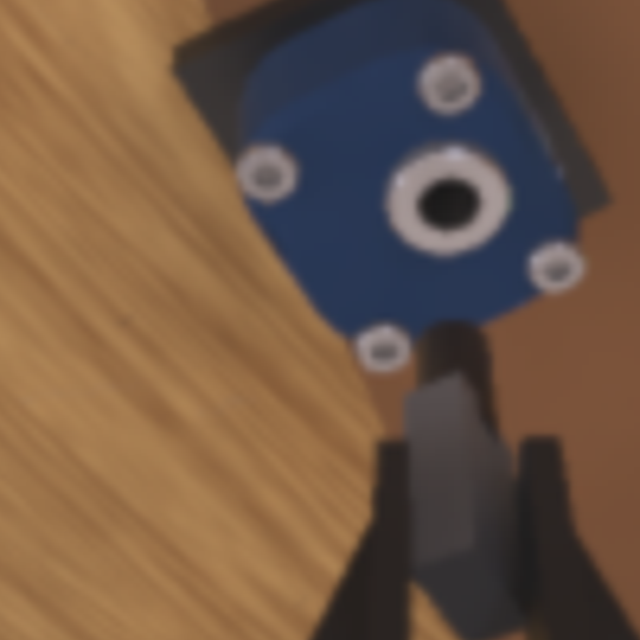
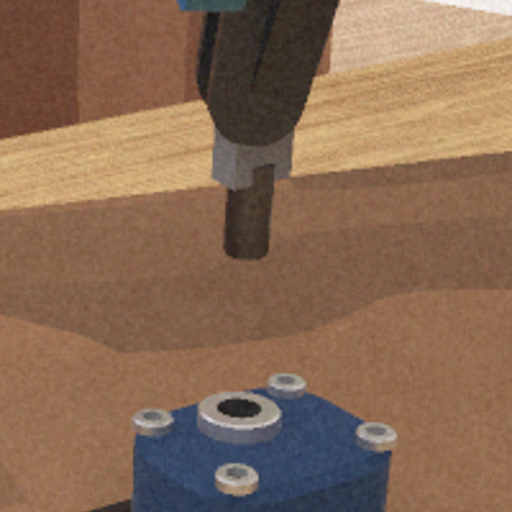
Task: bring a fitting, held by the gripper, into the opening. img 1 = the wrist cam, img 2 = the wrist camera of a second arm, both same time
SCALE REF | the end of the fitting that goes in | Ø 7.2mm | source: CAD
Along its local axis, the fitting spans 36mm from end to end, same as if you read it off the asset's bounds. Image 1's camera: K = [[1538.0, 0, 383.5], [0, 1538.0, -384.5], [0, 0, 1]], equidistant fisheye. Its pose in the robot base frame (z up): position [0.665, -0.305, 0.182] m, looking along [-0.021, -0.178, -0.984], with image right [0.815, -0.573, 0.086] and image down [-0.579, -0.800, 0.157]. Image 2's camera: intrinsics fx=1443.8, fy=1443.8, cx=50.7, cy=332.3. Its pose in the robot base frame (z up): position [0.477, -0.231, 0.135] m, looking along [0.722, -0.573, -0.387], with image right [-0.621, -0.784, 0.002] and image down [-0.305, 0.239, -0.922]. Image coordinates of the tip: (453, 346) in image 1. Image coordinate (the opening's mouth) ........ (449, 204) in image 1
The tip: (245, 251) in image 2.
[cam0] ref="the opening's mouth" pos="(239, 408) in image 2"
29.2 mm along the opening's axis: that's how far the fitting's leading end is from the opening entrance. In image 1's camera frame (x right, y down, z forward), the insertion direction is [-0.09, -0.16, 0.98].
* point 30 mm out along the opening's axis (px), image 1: (487, 357)
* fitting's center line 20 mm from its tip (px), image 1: (462, 476)
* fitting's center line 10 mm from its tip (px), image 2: (249, 192)
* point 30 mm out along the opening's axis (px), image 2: (249, 239)
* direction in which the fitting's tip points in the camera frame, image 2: [0.00, 0.89, 0.46]
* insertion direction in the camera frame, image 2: [0.00, 0.92, 0.39]
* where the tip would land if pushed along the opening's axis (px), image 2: (236, 416)
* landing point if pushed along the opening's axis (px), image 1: (420, 198)

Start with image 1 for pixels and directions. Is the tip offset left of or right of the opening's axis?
left

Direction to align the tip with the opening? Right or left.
right

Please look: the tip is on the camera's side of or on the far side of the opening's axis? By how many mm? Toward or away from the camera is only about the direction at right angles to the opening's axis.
1.8 mm to the camera's side

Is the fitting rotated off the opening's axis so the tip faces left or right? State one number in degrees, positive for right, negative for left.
5

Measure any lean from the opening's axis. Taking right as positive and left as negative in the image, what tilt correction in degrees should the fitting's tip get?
-5°

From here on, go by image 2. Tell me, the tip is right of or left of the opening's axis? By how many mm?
0.4 mm left
